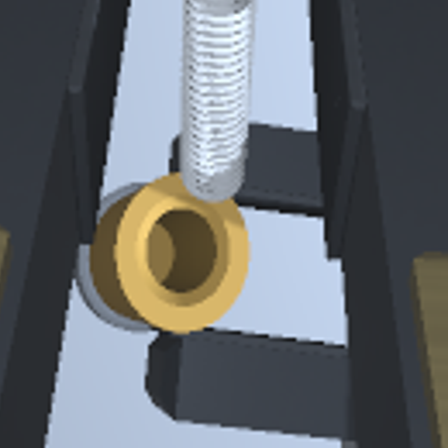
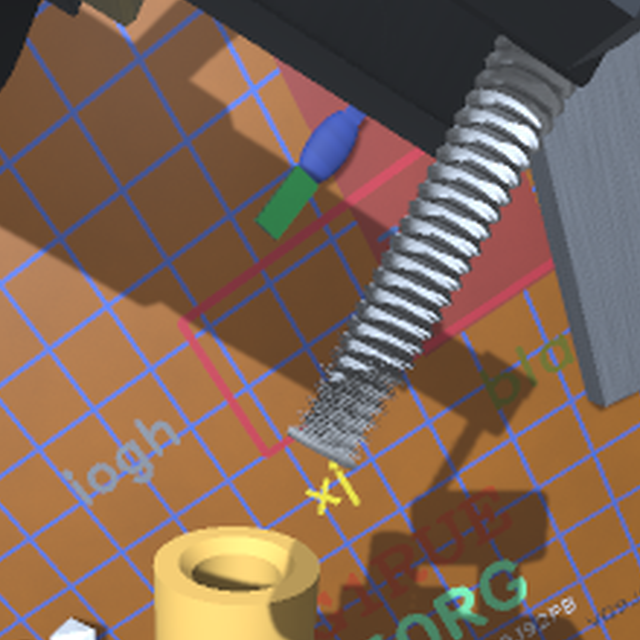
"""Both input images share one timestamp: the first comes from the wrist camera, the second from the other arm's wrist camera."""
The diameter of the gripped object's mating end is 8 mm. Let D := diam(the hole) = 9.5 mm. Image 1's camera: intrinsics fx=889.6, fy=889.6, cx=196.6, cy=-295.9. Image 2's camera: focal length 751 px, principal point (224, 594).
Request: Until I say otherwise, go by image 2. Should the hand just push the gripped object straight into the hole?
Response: Not yet. Tilt the gripped object's back end 26 degrees left and 15 degrees toward the camera, pivoting on its tip. Shift the gripped object 0.008 m left. Then guide it straight in.
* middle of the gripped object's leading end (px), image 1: (212, 173)
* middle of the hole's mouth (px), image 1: (183, 249)
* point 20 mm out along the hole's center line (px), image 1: (217, 244)
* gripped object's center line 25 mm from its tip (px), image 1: (218, 33)
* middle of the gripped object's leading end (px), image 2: (320, 452)
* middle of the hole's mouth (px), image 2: (236, 562)
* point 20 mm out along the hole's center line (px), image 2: (242, 371)
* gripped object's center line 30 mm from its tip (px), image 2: (492, 142)
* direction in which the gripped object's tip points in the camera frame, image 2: [-0.46, 0.84, 0.27]
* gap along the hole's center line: 0.012 m
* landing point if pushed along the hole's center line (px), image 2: (310, 565)
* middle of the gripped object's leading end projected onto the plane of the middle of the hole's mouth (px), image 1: (192, 181)
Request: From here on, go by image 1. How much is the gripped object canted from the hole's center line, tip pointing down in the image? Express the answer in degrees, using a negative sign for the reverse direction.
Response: 28
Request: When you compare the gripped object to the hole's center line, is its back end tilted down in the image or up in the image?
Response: up
